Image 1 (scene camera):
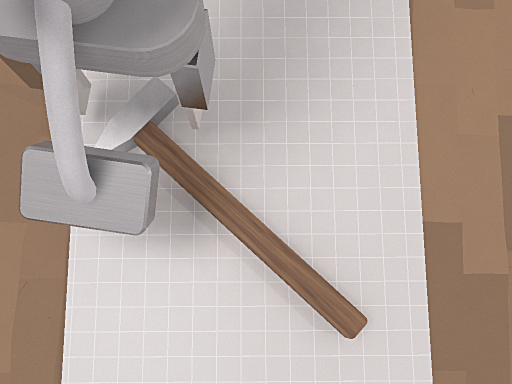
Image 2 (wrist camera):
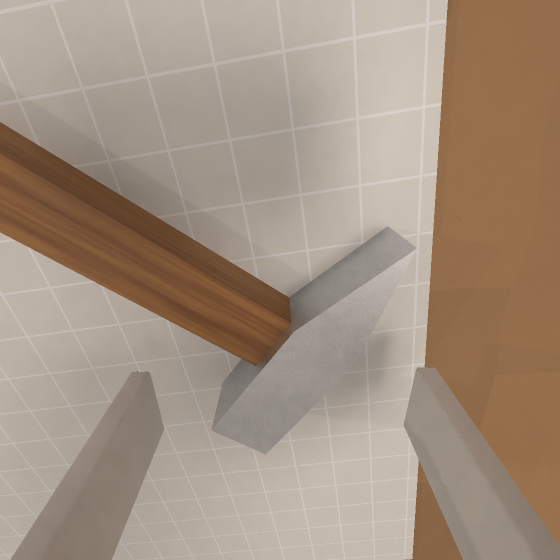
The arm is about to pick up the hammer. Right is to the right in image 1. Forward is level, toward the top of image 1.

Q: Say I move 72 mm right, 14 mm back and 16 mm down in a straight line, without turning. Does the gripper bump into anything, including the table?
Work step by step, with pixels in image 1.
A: Path of the gripper's tip: (141, 106) to (244, 132)
Height above the table: 19 mm to 3 mm
After 19 mm, a finger hits the hammer at (111, 119).
Answer: Yes
